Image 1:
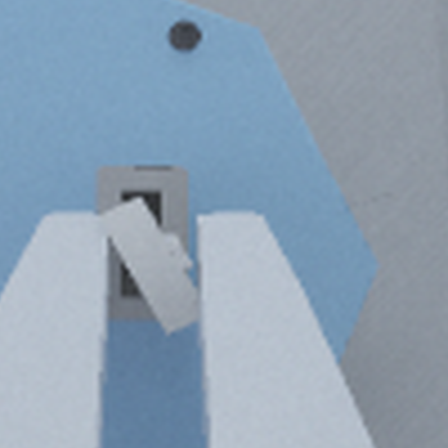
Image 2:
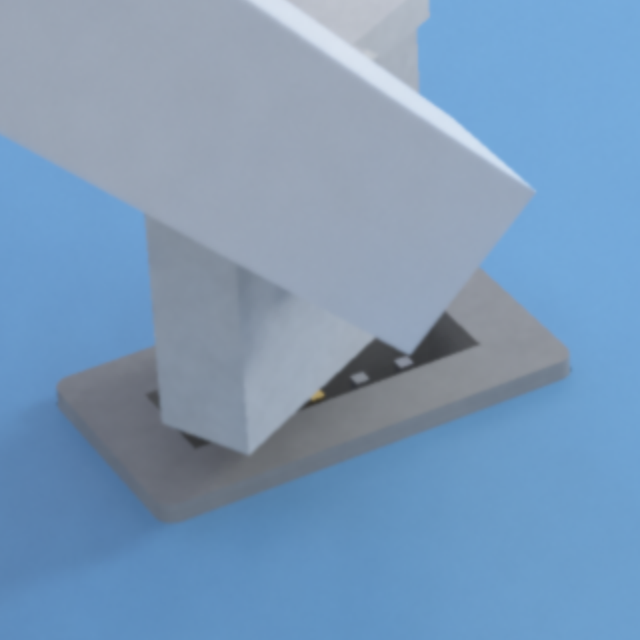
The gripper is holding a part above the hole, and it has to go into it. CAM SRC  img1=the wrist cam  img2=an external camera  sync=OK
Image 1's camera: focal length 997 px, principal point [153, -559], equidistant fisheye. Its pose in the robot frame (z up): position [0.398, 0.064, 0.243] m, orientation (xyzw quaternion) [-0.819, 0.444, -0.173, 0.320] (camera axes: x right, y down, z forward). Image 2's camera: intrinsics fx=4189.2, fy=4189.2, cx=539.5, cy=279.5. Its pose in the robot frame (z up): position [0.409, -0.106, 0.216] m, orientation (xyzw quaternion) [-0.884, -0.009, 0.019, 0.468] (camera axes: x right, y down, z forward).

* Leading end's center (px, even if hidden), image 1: [151, 255]
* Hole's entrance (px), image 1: [141, 244]
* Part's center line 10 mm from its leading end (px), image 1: [152, 261]
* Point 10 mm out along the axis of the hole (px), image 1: [140, 249]
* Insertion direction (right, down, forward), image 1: [0.00, 0.68, 0.74]
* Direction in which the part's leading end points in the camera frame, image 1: [-0.02, 0.68, 0.74]
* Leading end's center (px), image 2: [297, 359]
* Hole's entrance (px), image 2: [313, 369]
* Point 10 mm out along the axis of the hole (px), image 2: [302, 198]
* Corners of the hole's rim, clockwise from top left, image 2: [144, 394], [426, 293], [480, 344], [195, 449]
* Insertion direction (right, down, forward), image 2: [0.02, 0.83, 0.56]
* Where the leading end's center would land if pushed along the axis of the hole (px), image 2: [299, 391]
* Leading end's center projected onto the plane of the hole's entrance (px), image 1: [151, 254]
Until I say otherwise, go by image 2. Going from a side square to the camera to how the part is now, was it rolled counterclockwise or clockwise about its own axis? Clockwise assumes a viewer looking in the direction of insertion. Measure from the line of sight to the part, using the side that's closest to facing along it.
Clockwise
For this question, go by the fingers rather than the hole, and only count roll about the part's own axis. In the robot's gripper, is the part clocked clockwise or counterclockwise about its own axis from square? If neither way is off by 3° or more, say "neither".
Counterclockwise
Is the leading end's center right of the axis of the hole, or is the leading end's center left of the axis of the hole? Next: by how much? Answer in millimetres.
0.8 mm left
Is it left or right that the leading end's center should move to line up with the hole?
Right
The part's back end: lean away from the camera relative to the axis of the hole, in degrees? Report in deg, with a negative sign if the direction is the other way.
-1
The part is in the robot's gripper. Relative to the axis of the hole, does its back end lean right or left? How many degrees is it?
0°
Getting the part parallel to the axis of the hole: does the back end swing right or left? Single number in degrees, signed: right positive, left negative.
0
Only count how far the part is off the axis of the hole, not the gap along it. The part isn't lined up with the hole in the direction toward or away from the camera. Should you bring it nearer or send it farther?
Farther
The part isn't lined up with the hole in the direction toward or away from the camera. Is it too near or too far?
Too near
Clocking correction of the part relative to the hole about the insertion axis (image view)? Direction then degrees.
CW 28 deg
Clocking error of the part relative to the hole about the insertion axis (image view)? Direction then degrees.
CCW 28 deg
